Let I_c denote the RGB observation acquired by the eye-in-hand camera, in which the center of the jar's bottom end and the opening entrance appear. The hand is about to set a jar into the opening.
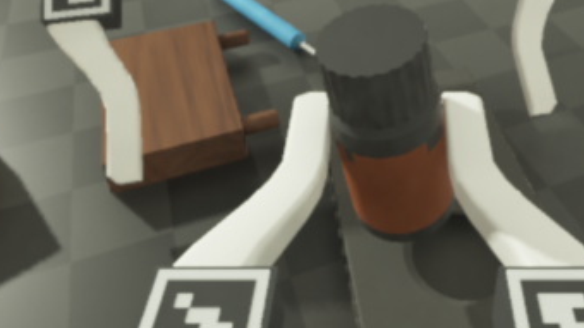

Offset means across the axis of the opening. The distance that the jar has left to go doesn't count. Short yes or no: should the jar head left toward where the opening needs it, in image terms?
No

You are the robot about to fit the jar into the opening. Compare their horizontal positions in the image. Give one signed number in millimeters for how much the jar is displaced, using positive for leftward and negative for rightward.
+13 mm

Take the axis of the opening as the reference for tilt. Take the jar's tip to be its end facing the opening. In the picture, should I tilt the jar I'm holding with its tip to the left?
Yes

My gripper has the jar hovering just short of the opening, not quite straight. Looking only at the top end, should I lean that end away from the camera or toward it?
Away from the camera.
